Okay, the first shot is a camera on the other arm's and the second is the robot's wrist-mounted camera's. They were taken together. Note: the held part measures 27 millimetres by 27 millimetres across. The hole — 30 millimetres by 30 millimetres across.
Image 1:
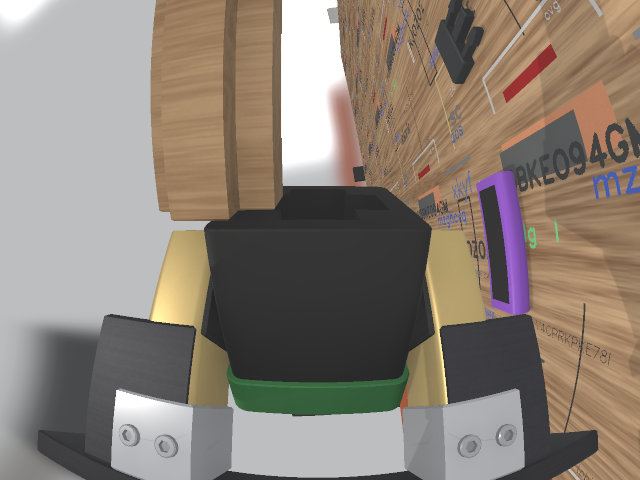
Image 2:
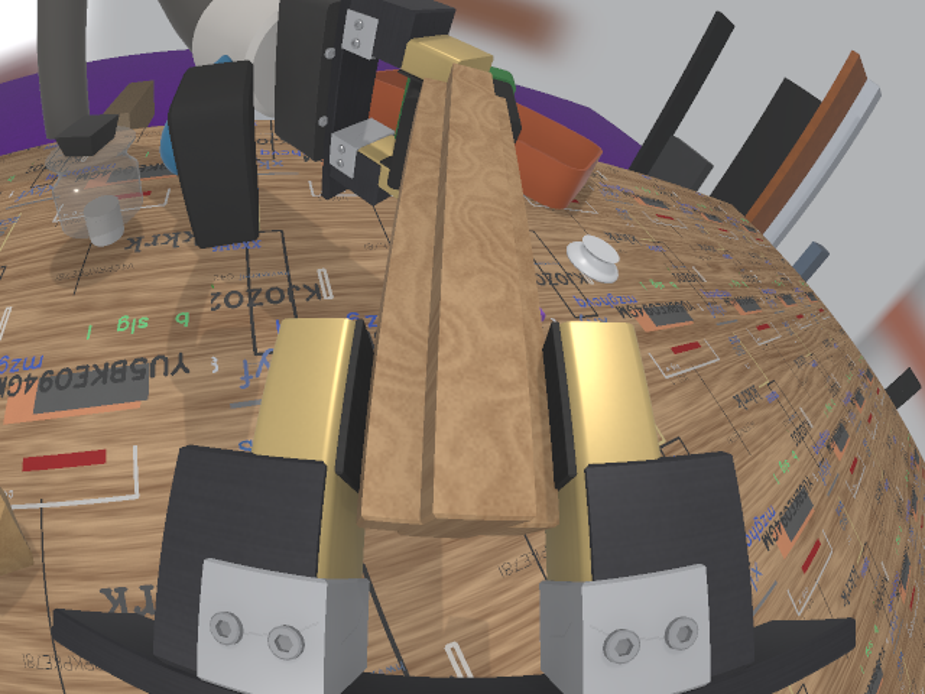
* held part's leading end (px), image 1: (222, 204)
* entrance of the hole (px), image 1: (317, 201)
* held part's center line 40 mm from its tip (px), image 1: (218, 33)
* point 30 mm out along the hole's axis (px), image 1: (317, 70)
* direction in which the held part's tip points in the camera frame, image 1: [0.00, 0.94, 0.35]
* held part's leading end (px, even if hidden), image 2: (460, 102)
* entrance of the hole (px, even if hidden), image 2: (450, 156)
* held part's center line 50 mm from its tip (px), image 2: (458, 190)
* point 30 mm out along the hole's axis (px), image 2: (448, 207)
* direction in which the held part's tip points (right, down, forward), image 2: [0.01, -0.85, 0.53]
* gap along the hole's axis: 0.2 mm
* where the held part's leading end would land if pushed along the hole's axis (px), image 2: (460, 102)
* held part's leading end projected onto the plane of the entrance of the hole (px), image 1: (222, 204)
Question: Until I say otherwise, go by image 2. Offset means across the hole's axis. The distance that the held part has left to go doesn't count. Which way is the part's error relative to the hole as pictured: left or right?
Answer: Right
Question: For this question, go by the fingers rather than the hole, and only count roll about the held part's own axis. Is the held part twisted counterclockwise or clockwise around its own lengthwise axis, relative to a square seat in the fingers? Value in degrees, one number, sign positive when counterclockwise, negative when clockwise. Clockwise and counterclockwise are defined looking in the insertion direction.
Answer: -15.8
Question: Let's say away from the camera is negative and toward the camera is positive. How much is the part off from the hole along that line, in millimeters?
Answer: +22.1 mm
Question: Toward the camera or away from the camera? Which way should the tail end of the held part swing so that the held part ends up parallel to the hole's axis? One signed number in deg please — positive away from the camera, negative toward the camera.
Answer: 0.0
